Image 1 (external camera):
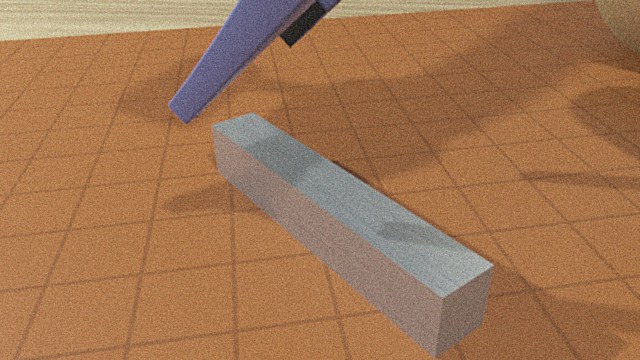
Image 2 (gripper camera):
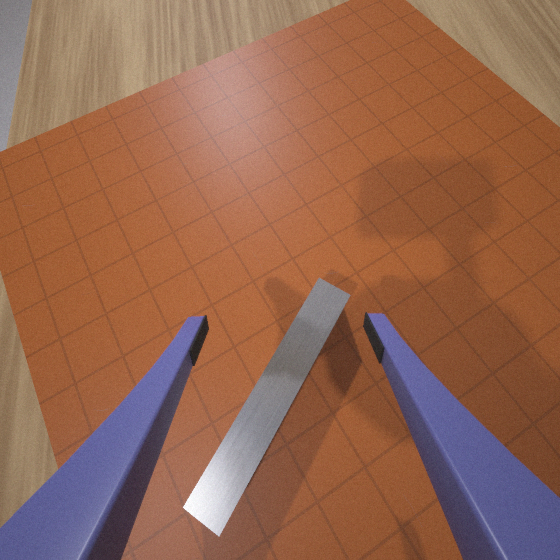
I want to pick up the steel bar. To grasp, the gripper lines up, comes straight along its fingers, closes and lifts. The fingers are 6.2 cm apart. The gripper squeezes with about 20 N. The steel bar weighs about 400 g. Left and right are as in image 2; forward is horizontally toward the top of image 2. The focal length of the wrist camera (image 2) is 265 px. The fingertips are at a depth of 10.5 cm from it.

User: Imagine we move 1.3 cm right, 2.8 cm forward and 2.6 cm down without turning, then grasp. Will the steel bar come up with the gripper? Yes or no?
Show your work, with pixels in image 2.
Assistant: Open fingertips: [250, 275] and [369, 272]
Their height above the table: 2.9 cm
Way in: clear.
Between the pads: nothing. They close 0.6 cm to the side of it.
Answer: No
